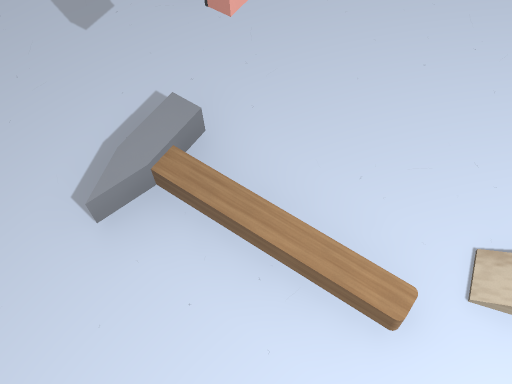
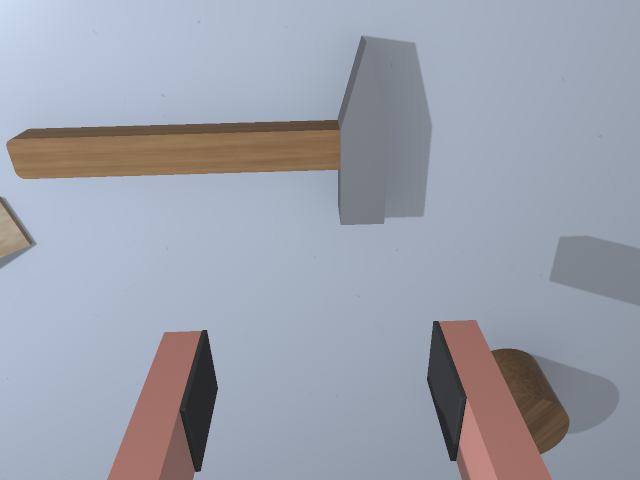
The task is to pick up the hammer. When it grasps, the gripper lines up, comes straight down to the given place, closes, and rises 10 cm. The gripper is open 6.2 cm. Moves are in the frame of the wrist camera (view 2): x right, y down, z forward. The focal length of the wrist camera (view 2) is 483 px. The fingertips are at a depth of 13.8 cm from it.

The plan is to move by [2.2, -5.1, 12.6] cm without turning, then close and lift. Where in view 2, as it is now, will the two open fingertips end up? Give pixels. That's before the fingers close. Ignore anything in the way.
[304, 208] and [418, 204]

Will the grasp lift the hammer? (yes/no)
yes
